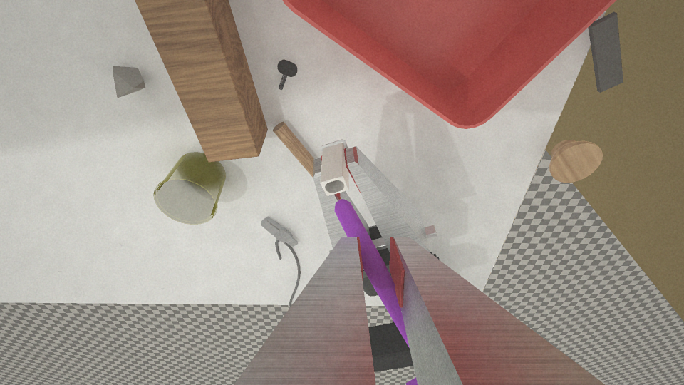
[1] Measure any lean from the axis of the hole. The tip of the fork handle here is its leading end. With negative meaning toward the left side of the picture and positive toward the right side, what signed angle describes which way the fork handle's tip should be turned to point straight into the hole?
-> +20.3°
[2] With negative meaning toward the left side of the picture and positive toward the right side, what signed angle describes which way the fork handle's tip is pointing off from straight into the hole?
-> -20.3°
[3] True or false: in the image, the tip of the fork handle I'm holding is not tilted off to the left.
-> False
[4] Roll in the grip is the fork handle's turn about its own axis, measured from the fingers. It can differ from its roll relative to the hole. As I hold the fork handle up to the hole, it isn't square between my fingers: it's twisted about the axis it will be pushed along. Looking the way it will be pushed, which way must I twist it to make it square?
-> Clockwise
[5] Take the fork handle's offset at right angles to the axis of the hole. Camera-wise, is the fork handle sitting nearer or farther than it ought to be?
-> nearer
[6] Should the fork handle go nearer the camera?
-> No
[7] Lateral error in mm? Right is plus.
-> 3 mm
